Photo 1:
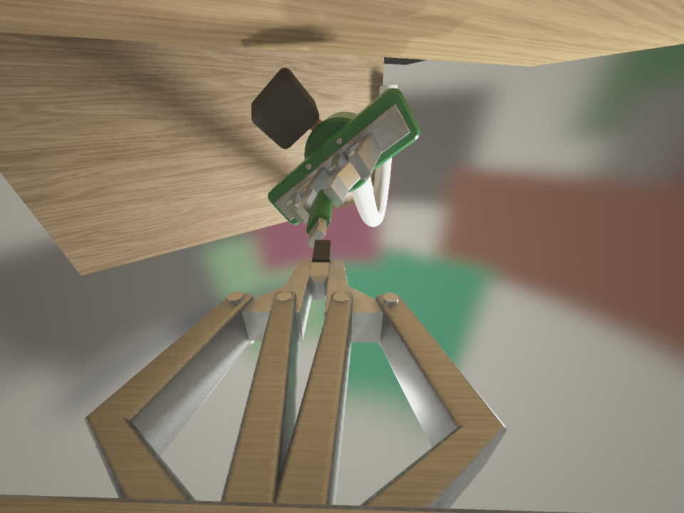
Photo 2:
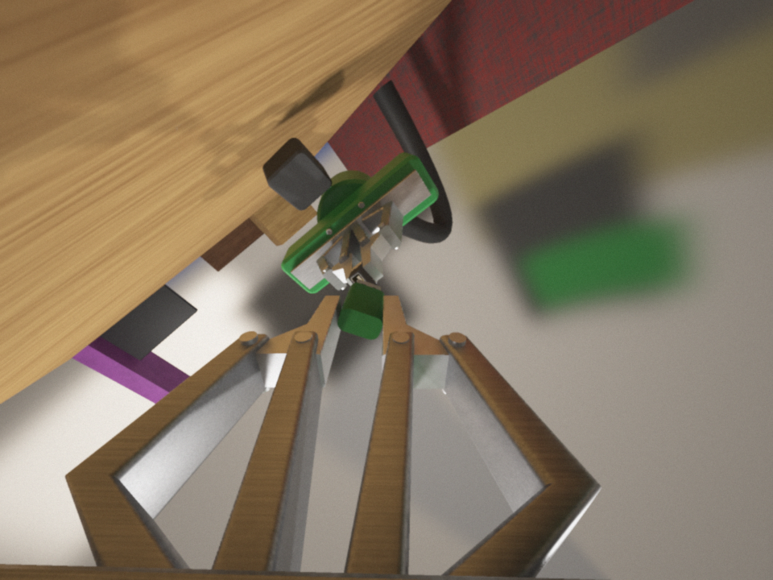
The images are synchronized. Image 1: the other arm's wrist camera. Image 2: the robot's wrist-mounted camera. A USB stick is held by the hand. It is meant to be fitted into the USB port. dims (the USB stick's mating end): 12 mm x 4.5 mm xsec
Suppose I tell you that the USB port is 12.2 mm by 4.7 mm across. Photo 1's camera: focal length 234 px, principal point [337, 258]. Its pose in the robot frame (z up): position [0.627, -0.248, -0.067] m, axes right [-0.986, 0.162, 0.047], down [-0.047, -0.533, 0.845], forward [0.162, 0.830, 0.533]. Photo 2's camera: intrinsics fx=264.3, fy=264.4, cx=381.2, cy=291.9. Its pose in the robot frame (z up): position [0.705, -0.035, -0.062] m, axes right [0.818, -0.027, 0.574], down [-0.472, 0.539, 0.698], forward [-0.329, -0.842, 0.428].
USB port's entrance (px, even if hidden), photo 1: [323, 252]

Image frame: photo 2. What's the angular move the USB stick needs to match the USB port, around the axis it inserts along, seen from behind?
33 degrees clockwise
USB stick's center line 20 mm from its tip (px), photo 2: [364, 302]
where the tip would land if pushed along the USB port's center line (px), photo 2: [369, 280]
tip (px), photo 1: [316, 240]
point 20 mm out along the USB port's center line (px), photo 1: [326, 227]
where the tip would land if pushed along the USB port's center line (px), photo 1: [314, 253]
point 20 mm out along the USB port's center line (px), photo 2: [358, 298]

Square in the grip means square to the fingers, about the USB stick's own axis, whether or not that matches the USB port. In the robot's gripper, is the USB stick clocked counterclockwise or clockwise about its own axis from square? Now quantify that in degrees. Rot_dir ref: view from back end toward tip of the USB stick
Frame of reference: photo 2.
20° clockwise
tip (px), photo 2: [368, 286]

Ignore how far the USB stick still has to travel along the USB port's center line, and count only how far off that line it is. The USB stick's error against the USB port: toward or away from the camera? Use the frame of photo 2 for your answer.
Toward

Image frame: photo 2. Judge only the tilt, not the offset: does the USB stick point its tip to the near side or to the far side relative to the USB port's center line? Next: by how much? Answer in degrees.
0°

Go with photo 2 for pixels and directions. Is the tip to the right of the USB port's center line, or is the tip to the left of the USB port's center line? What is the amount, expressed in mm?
3.3 mm right

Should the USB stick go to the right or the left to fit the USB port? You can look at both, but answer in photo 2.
It should go to the left.
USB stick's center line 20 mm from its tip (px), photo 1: [319, 218]
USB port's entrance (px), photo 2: [362, 284]

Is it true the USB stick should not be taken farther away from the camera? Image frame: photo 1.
Yes

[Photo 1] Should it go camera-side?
Yes.

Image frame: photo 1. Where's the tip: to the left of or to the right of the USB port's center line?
left
